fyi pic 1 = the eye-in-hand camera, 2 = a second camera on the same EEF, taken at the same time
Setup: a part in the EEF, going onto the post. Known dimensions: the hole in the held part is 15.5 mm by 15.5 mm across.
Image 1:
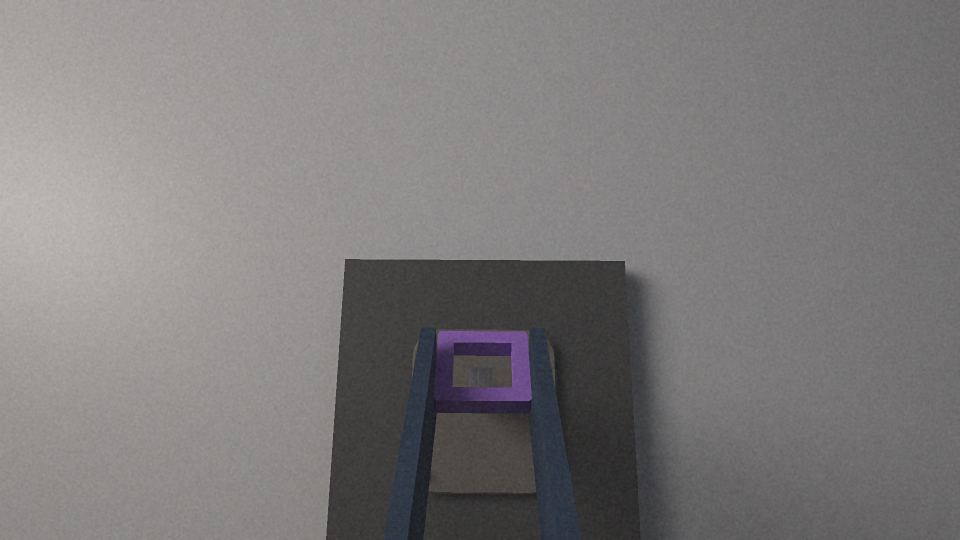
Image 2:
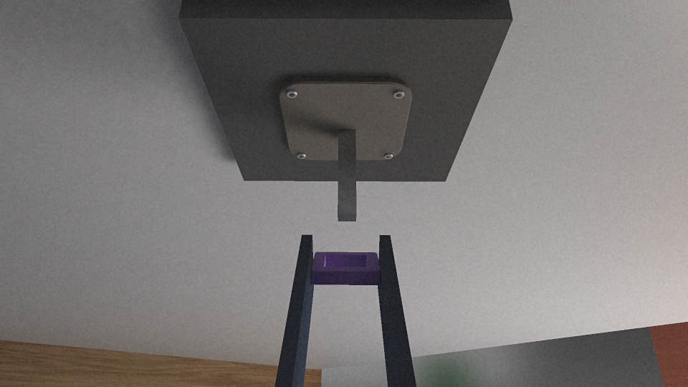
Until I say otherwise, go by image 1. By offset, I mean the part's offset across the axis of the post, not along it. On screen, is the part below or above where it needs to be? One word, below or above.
below
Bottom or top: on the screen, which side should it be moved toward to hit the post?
top
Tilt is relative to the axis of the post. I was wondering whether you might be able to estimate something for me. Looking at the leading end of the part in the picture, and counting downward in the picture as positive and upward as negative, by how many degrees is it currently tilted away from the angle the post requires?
+34.2°
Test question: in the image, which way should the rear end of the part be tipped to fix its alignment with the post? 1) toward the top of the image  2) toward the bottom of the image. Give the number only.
2
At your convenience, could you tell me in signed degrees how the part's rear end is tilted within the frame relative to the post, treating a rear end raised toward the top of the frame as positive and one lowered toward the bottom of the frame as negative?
+34.2°
